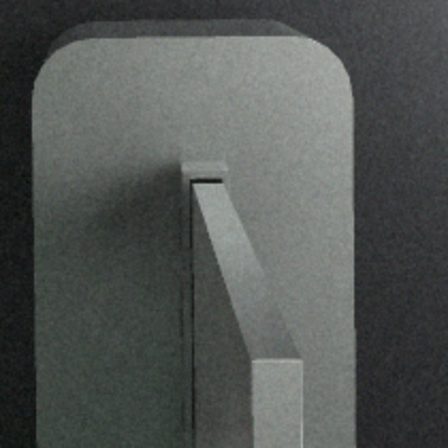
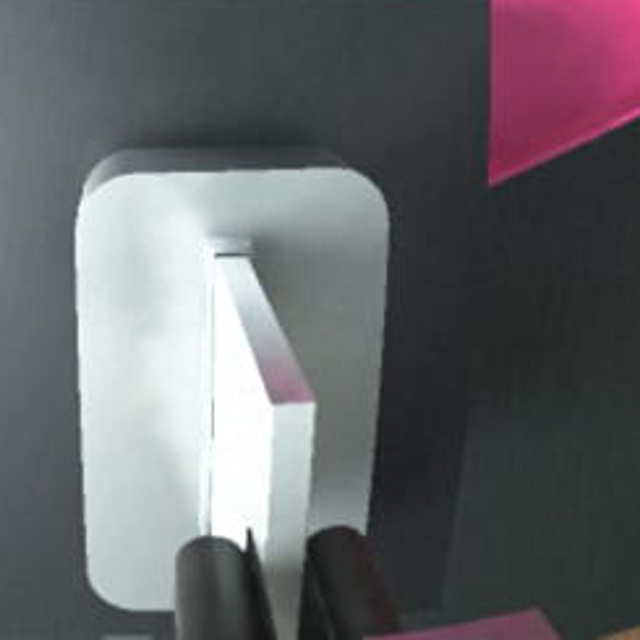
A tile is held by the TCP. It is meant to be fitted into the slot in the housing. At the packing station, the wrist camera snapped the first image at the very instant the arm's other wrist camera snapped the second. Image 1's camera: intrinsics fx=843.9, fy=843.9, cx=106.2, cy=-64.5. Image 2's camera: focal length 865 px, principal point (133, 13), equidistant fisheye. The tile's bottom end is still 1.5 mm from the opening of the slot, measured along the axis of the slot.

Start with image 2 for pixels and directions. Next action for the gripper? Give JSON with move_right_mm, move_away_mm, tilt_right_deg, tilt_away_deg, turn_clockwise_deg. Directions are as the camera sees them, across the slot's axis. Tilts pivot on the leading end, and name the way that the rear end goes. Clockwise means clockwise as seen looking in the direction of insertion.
{"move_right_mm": 0.1, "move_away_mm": 0.1, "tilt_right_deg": 0, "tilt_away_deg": 0, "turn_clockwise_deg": 0}
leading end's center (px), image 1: (209, 357)
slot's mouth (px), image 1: (208, 352)
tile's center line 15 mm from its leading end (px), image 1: (220, 404)
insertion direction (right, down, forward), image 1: [0.00, -0.01, 1.00]
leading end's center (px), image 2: (228, 411)
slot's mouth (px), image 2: (227, 407)
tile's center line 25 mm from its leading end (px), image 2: (244, 475)
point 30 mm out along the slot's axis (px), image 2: (247, 486)
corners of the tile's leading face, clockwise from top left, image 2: (215, 257), (245, 256), (237, 541), (210, 542)
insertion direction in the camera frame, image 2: [-0.01, -0.01, 1.00]
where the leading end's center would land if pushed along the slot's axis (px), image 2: (227, 407)
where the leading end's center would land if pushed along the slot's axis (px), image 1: (208, 352)
